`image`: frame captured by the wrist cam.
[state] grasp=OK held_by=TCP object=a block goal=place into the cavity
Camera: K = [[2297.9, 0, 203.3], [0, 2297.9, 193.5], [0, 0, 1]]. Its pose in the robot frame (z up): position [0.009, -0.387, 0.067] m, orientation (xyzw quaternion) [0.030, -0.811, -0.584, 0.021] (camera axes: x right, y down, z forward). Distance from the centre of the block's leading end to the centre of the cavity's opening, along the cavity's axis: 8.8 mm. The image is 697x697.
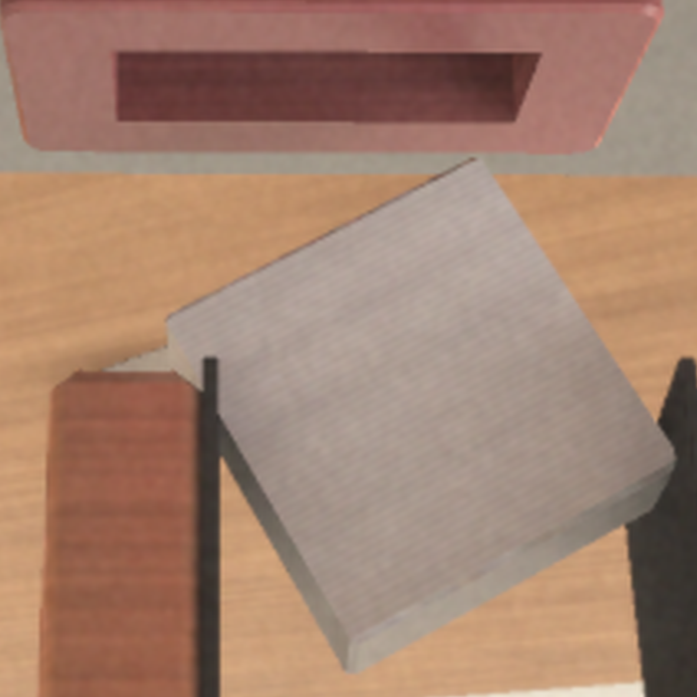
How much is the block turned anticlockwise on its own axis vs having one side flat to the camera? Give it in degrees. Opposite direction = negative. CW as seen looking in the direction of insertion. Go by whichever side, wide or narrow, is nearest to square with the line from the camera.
-13
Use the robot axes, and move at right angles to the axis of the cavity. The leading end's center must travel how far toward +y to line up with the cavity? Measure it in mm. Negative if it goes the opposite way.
-4
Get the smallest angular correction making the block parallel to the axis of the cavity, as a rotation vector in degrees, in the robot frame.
[-8, 28, 0]
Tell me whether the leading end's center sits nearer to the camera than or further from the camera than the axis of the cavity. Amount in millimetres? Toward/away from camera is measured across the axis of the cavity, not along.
further, 4 mm
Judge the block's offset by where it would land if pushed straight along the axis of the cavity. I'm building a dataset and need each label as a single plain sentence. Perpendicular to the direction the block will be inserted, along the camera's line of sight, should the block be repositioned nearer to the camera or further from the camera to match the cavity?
It should be repositioned nearer to the camera.
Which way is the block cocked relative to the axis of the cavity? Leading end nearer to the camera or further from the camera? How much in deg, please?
further, 5 deg
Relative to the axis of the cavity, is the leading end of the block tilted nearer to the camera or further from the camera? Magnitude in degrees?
further, 5 deg
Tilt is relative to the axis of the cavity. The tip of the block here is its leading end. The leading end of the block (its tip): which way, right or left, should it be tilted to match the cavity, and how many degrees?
Right, 29°
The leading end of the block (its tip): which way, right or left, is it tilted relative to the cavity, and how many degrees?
Left, 29°
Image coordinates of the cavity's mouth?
(320, 88)
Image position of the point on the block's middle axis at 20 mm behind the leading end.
(505, 559)
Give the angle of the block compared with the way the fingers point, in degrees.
30 deg
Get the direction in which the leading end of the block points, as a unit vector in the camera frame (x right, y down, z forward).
[-0.48, -0.79, 0.37]
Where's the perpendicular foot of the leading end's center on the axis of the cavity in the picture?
(323, 237)
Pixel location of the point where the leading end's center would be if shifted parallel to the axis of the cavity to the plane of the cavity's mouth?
(317, 114)
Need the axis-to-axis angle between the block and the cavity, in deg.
29 deg
